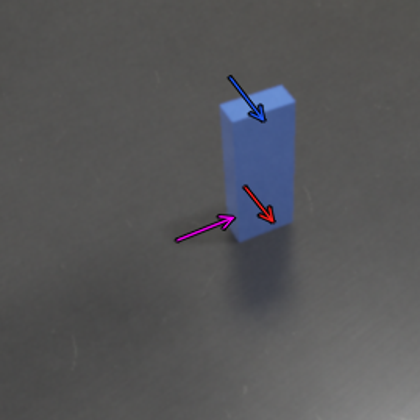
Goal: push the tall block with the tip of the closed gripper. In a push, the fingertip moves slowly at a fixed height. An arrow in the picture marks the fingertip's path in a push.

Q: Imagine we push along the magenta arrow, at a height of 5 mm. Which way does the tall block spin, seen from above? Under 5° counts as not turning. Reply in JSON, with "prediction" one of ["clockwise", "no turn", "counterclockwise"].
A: {"prediction": "clockwise"}
